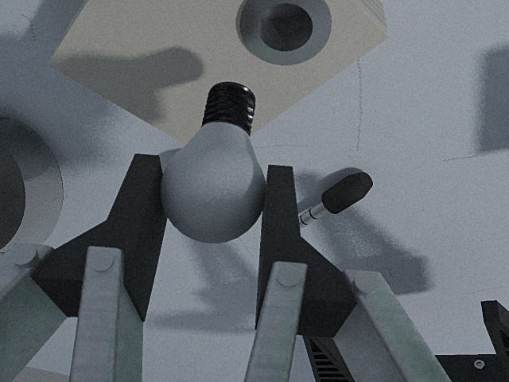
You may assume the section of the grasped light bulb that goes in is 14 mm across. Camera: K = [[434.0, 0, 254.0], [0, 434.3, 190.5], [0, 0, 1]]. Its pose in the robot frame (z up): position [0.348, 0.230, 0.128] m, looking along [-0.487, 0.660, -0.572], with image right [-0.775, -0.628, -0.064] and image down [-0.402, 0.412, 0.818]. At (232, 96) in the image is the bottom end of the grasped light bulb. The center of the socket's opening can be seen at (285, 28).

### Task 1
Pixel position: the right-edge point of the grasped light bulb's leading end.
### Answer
(255, 99)
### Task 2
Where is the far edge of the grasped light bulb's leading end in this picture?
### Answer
(232, 110)
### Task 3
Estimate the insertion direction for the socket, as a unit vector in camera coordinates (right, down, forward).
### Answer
[0.06, -0.82, 0.57]
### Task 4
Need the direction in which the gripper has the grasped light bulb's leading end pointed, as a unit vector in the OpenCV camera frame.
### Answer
[0.13, -0.89, 0.44]
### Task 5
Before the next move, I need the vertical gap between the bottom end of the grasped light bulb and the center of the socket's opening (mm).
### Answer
16.8
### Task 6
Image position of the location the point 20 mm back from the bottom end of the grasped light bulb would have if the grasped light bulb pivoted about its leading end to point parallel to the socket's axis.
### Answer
(225, 150)
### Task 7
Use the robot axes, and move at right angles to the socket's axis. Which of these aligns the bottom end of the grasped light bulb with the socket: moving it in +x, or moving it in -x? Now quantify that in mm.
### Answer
3.8 mm -x
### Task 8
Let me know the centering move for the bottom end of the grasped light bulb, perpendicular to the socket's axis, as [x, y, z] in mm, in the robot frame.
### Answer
[-3.8, -17.5, 0.0]
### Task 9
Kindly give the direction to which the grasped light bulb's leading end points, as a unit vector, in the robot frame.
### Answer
[0.04, -0.16, -0.99]
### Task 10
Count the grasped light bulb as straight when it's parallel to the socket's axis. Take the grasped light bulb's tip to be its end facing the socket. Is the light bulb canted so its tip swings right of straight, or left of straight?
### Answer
Right
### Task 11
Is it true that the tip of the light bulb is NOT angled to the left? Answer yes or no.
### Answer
yes
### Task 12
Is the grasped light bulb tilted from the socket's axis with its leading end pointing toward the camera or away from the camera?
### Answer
toward
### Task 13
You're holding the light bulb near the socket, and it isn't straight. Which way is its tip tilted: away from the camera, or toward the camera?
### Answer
toward
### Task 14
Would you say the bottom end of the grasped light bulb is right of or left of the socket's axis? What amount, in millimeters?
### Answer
13.2 mm left
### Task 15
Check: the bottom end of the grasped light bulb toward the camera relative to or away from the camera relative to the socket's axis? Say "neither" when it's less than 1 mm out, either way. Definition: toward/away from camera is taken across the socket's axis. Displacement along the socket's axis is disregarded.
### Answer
away
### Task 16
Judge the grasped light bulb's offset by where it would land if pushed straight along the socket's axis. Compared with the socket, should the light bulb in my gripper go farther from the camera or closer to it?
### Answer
It should go closer to the camera.
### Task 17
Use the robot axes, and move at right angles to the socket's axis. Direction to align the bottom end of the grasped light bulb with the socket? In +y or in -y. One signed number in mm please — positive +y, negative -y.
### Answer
-17.5
